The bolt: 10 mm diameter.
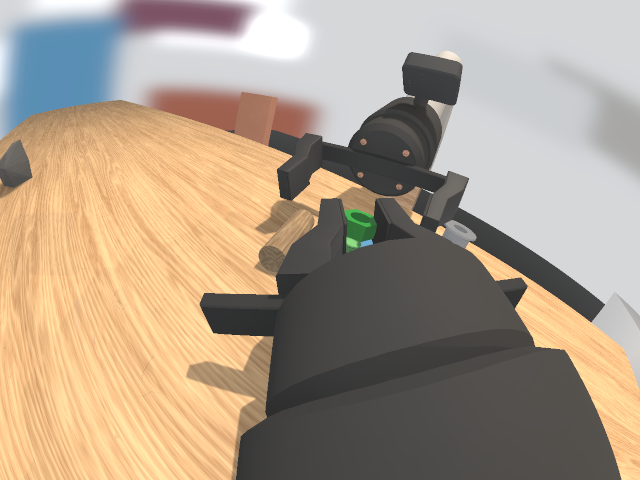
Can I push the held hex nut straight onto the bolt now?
Yes. It's lined up and straight, so guide it straight on.
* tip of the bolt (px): (352, 241)
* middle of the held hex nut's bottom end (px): (355, 232)
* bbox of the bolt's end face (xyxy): [343, 236, 361, 246]
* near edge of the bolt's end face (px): (350, 245)
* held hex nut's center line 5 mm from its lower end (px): (358, 223)
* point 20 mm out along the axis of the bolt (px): (364, 206)
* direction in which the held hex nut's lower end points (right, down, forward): [-0.24, 0.83, 0.51]
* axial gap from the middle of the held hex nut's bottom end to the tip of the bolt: 5.4 mm
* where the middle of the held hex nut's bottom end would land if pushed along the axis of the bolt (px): (352, 241)
